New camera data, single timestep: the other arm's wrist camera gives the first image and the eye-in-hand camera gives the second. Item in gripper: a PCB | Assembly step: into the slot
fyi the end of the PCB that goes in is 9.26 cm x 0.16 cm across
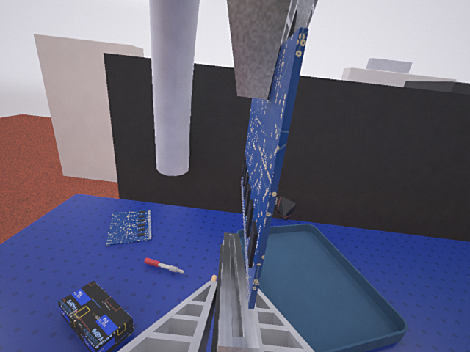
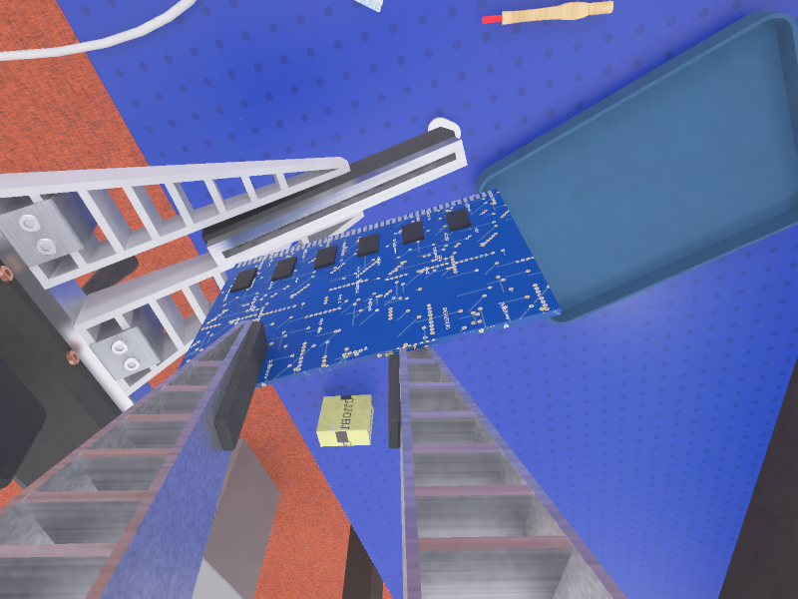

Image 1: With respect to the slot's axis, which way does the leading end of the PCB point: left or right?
left
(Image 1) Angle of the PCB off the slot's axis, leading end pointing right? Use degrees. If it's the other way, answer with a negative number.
-2
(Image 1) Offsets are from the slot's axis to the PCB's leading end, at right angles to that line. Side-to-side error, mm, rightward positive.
3.4 mm
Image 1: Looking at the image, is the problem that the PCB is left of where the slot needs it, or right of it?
It's right of it.
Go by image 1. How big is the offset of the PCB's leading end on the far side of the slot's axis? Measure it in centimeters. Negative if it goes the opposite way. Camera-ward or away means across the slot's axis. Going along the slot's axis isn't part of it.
+0.03
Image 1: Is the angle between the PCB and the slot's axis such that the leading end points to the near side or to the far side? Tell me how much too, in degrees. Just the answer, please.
far side, 19°
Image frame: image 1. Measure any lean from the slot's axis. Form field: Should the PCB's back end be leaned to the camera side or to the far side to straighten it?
The back end should be leaned 19° to the far side.
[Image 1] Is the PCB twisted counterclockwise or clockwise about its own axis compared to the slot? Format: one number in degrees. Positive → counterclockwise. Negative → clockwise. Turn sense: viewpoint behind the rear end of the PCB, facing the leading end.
0
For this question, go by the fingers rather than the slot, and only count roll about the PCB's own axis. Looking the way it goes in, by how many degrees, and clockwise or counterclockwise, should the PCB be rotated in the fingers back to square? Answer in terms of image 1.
It should be rotated 17° clockwise back to square.
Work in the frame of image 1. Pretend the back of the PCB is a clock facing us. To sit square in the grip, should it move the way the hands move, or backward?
It should move the way the hands move, 17°.
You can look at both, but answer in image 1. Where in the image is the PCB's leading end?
(244, 220)
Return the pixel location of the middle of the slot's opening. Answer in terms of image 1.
(233, 263)
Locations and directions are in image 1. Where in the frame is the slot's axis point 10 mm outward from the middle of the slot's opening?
(235, 241)
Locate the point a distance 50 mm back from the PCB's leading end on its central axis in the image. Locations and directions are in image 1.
(261, 107)
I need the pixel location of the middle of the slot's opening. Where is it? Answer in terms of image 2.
(344, 204)
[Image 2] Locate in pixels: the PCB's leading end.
(361, 229)
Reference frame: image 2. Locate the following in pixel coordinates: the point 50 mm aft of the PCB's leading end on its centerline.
(351, 318)
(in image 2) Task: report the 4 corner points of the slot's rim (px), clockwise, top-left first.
(225, 250), (452, 153), (453, 160), (229, 257)
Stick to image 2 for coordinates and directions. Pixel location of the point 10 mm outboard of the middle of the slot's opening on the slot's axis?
(350, 211)
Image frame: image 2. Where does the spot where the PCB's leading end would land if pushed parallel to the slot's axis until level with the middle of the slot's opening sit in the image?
(347, 212)
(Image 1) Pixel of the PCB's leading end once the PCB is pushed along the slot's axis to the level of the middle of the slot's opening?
(240, 263)
